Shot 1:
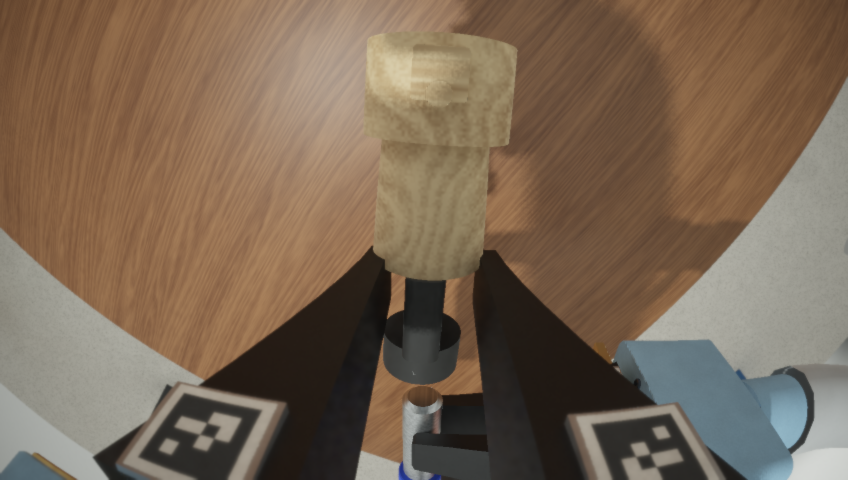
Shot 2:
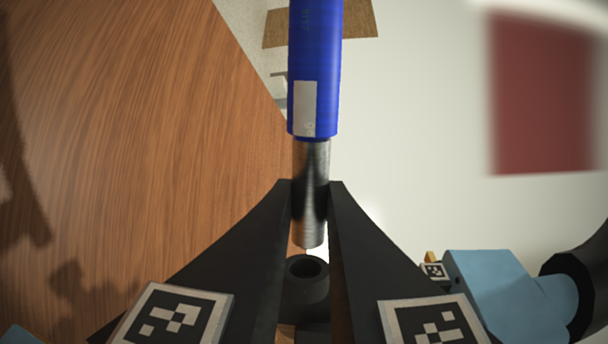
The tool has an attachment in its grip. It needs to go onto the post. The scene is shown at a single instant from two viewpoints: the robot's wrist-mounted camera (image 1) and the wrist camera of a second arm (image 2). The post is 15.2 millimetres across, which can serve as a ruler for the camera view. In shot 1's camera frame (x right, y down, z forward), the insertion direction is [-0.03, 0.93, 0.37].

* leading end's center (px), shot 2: x=305, y=267
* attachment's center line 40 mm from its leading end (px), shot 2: x=302, y=319
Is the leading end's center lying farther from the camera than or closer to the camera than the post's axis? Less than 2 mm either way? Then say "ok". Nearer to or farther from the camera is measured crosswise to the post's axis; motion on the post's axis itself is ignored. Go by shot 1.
ok
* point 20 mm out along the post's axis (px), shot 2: x=306, y=274
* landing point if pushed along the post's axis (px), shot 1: x=419, y=394
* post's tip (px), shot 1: x=422, y=396
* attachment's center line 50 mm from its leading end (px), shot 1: x=429, y=223
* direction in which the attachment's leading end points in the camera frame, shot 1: [-0.06, 0.93, 0.37]
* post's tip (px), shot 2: x=307, y=242
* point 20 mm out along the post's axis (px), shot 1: x=424, y=355
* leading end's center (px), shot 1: x=419, y=360
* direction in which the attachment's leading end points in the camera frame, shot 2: [0.03, -0.95, -0.32]
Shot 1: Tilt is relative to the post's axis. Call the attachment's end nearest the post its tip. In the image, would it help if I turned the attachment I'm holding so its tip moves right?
Yes
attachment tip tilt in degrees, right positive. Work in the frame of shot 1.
-2
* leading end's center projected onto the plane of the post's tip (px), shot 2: x=306, y=240
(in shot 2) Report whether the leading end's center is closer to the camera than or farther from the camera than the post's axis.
farther
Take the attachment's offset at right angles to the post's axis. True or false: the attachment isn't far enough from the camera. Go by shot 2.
False
